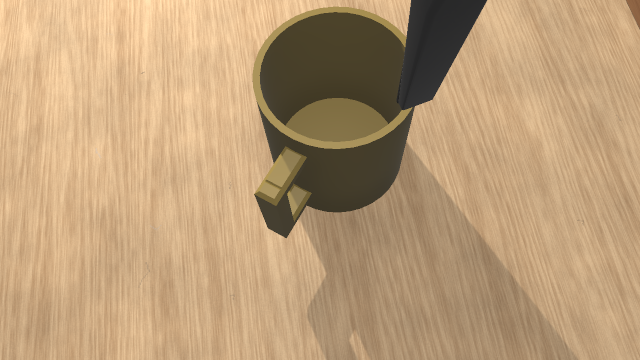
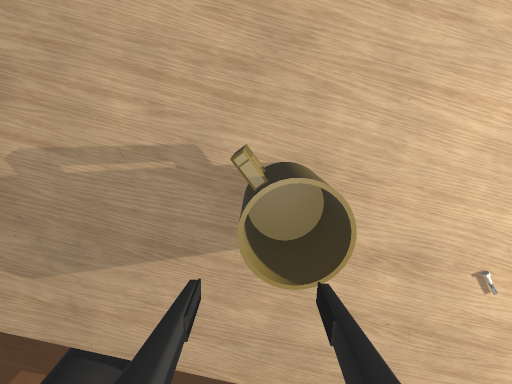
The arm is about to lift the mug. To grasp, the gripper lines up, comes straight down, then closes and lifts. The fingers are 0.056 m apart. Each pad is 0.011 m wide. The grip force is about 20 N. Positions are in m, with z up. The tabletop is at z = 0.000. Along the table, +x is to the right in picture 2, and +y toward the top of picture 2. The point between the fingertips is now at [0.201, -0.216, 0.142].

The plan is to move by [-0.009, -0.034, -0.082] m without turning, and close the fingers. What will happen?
A finger hits the mug on the way in.
